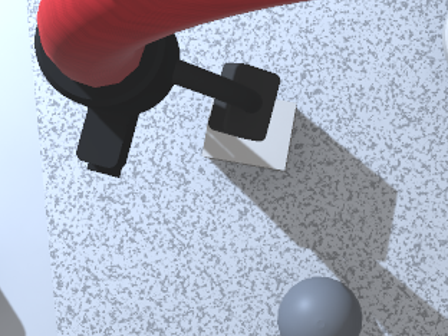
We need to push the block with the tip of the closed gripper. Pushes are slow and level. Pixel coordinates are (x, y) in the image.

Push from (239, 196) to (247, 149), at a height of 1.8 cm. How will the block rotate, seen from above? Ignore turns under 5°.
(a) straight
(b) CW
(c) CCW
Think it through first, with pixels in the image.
In the image, it goes mostly up.
The center of mass is at (250, 131).
The push's line passes through the center of mass.
Pushing up, through the center of mass, slides it with almost no turn.
Answer: a
